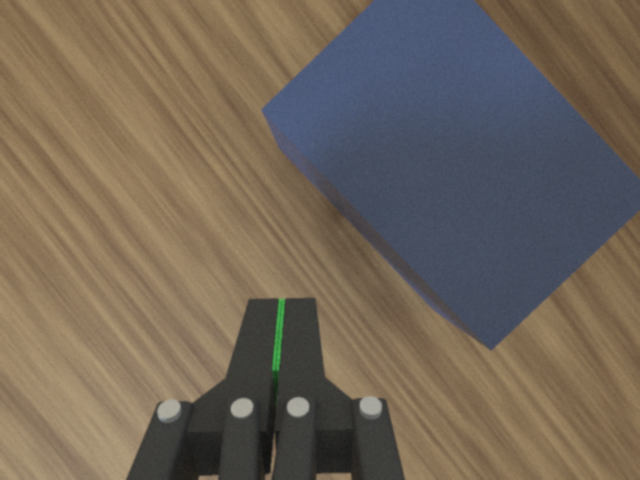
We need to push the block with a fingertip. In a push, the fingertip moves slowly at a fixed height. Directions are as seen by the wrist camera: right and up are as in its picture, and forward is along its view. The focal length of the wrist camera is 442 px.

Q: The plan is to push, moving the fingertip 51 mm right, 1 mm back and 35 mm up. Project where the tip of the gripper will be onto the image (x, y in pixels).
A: [457, 201]

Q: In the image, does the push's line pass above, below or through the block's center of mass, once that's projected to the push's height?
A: Below it

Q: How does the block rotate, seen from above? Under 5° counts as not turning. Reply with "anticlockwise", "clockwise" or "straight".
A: anticlockwise

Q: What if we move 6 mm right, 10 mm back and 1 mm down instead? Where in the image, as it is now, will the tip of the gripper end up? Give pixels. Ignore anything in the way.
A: [302, 328]

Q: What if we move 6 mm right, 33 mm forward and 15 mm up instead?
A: [307, 262]

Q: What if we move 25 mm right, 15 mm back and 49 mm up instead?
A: [375, 140]

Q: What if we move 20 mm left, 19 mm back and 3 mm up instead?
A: [196, 319]
